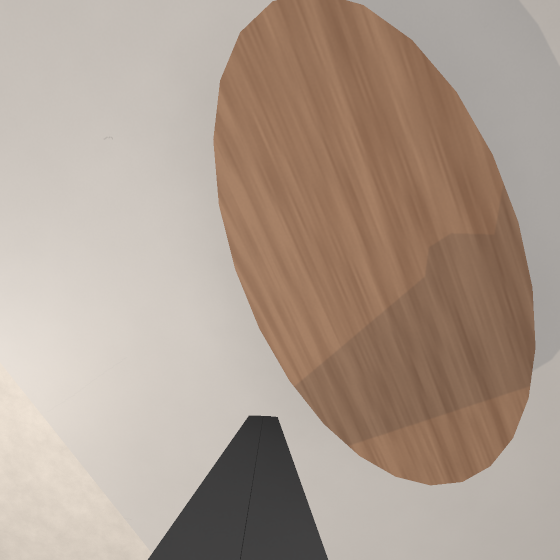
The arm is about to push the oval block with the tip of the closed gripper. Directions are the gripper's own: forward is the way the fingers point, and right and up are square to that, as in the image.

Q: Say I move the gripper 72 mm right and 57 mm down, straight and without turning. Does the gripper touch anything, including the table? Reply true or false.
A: false

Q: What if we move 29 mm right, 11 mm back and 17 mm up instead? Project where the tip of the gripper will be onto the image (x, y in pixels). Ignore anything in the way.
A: [337, 405]
